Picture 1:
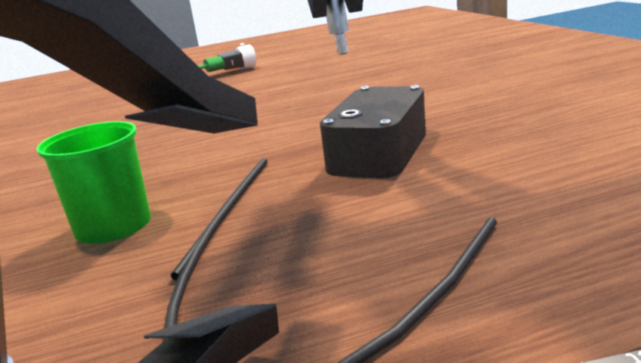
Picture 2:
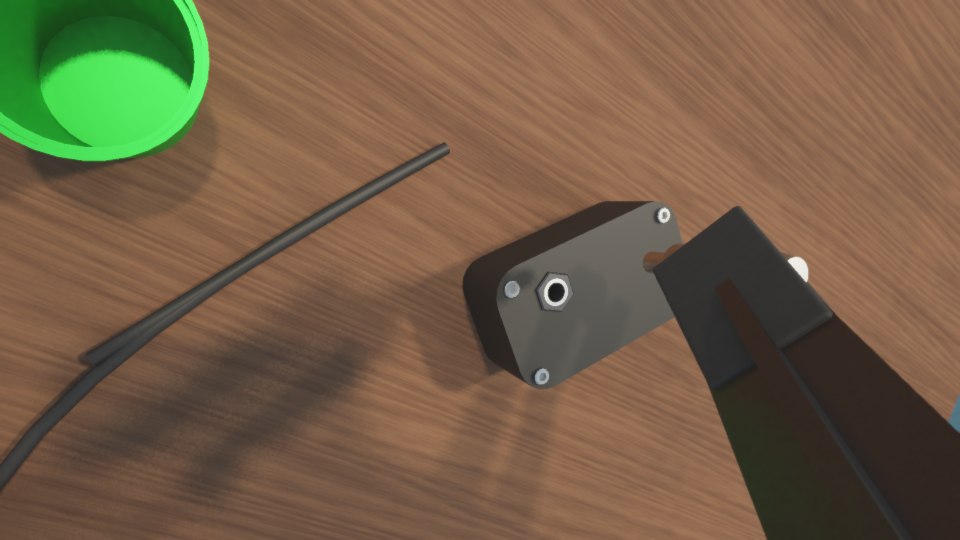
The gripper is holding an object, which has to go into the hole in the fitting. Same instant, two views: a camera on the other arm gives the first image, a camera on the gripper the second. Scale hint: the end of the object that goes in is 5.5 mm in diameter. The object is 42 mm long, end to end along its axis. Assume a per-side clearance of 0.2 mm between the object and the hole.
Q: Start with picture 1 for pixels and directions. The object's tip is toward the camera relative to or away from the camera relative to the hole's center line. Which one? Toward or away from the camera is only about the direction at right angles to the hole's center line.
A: Away
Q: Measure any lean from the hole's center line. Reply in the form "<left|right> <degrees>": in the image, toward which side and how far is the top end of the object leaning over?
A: left 4
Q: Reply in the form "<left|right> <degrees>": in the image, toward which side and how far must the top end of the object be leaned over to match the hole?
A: right 4
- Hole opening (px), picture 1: (350, 112)
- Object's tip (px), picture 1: (343, 53)
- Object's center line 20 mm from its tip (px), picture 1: (335, 13)
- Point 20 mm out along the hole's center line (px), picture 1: (346, 72)
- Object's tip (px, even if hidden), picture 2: (649, 262)
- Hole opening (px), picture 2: (556, 292)
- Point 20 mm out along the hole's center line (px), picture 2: (597, 304)
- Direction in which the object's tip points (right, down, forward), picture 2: [-0.35, -0.07, 0.93]
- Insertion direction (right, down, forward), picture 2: [-0.41, -0.11, 0.91]
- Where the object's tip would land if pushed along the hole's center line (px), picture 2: (590, 253)
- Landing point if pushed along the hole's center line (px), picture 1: (348, 103)
